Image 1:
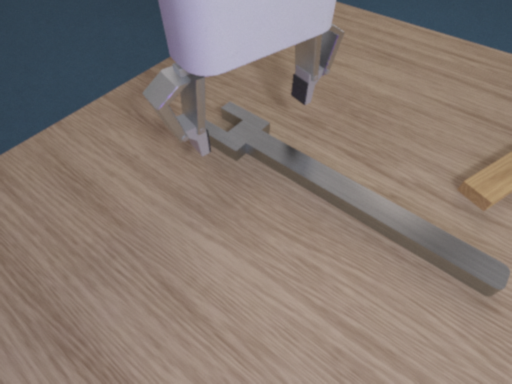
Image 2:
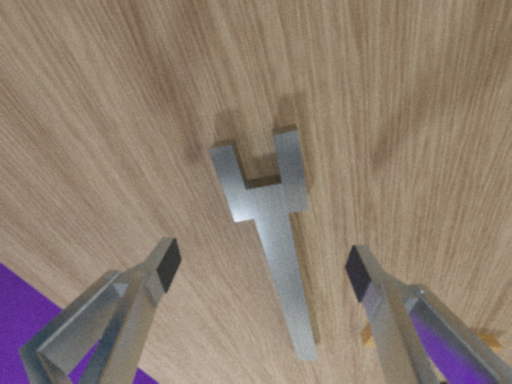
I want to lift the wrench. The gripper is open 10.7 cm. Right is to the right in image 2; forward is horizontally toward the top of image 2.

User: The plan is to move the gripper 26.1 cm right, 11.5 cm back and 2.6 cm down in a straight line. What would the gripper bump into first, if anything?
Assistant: Nothing
